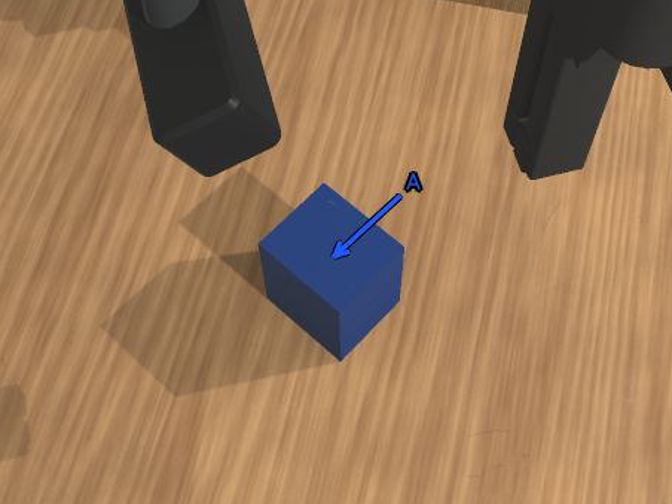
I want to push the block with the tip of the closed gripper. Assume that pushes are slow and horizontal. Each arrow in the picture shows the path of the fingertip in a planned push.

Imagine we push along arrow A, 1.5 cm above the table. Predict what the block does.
It slides, and turns counterclockwise by about 15° (seen from above).
